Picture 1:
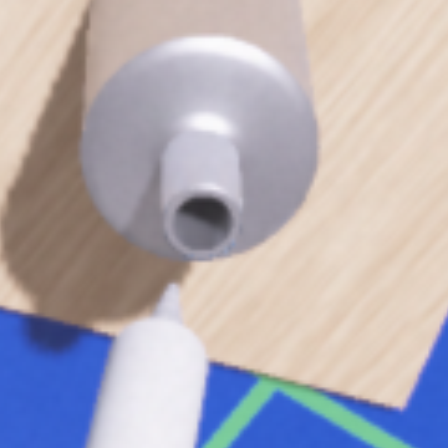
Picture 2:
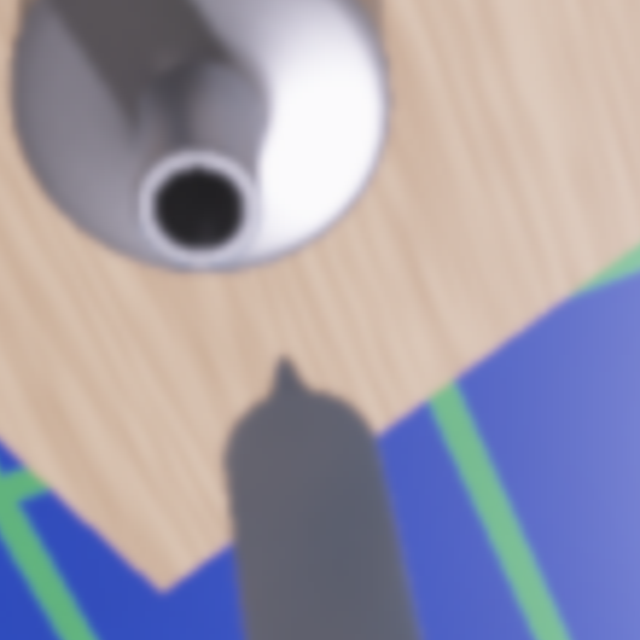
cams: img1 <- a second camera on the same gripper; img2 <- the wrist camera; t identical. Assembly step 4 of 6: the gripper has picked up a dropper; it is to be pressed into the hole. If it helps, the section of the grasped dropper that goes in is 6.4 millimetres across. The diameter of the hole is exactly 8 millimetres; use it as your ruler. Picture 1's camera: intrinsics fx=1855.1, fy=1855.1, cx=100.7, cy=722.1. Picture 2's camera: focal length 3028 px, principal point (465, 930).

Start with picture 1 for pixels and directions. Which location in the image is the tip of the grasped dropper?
(172, 288)
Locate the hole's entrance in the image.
(202, 223)
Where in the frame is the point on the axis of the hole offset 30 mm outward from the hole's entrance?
(206, 345)
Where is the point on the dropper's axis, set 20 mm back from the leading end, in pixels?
(154, 379)
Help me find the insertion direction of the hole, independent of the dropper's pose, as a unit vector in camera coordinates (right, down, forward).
[0.02, -0.68, 0.73]
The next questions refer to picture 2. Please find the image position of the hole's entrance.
(199, 209)
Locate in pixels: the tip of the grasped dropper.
(284, 362)
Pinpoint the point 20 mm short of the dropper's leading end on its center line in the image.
(305, 483)
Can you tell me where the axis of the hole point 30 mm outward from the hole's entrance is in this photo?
(196, 397)
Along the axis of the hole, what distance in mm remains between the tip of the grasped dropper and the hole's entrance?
25.9 mm
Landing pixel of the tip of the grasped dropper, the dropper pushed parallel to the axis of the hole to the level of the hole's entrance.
(279, 203)
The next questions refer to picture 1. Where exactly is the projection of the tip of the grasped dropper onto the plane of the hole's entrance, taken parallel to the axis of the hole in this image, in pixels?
(171, 186)
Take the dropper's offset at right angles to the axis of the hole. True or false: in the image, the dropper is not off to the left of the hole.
False
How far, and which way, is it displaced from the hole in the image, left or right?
3.9 mm left
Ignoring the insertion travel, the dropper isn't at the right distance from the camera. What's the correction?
Move it farther from the camera.
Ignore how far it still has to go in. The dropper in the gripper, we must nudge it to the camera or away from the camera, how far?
Away from the camera, 5.3 mm.
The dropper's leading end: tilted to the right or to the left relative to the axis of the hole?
right
